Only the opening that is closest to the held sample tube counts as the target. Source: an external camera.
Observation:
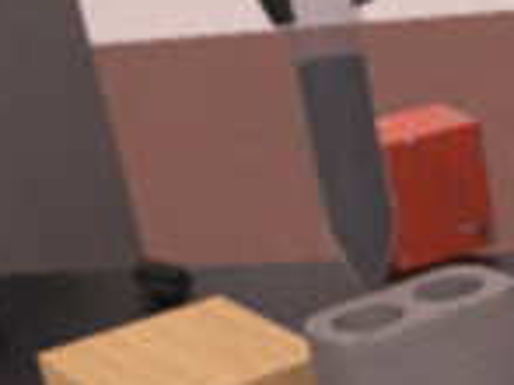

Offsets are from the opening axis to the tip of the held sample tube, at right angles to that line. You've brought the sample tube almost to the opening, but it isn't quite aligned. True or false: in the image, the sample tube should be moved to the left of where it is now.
True
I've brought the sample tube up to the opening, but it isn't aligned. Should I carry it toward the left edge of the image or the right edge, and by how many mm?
The left edge, 3 mm
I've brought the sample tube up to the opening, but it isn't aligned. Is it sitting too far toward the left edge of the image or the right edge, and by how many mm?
The right edge, 3 mm
